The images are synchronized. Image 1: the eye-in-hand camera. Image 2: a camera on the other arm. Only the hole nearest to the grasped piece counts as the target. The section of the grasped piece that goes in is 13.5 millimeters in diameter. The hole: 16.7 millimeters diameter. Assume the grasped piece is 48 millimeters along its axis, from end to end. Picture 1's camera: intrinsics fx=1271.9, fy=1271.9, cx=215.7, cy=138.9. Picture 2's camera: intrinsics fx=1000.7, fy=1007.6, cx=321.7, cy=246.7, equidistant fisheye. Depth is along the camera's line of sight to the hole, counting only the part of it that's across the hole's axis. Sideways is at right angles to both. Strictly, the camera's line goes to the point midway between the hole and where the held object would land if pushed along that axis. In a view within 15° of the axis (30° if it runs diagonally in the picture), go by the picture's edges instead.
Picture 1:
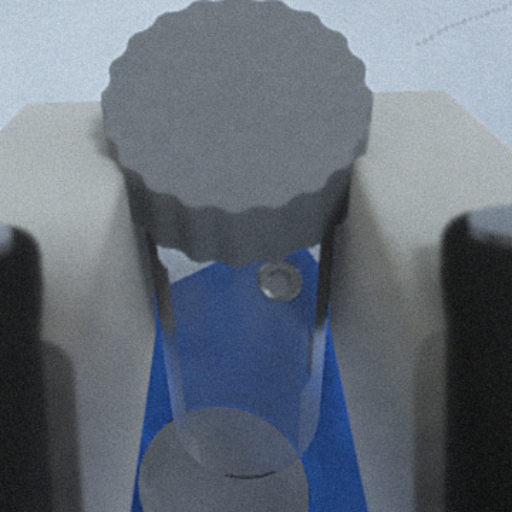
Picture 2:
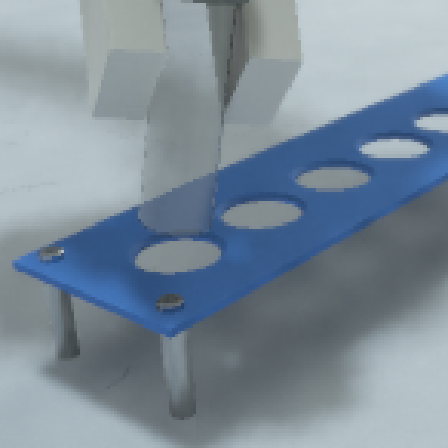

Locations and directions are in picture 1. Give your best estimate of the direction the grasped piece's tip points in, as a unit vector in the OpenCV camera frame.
[0.03, 0.58, 0.81]

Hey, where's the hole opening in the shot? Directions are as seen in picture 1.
(226, 481)

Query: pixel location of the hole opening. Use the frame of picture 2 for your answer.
(177, 250)

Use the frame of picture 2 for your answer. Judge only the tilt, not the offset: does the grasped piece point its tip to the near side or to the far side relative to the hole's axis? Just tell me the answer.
near side

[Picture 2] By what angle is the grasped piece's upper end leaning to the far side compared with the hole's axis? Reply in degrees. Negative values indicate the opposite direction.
2.2

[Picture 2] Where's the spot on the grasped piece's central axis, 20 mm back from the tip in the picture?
(185, 118)

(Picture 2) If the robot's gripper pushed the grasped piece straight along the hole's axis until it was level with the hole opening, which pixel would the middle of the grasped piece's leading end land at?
(178, 259)

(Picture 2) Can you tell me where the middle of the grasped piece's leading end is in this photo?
(174, 225)

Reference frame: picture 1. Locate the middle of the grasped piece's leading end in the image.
(245, 412)

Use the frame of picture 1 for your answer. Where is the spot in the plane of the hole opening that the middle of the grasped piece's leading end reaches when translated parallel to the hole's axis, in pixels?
(233, 441)

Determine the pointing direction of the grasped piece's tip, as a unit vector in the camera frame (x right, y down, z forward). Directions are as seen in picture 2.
[-0.14, 0.92, 0.35]

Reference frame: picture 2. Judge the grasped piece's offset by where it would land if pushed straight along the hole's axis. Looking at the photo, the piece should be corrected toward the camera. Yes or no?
No

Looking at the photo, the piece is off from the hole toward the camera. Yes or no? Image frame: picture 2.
Yes

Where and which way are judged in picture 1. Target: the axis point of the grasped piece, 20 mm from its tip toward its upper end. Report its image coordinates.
(242, 311)

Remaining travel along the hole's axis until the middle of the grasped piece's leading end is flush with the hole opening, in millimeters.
7.0 mm

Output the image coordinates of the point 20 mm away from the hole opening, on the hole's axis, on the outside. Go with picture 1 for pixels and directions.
(266, 393)

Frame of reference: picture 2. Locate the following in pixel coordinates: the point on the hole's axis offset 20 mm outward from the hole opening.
(167, 149)

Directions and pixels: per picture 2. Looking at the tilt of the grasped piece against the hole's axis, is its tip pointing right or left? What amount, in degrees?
10.6° left
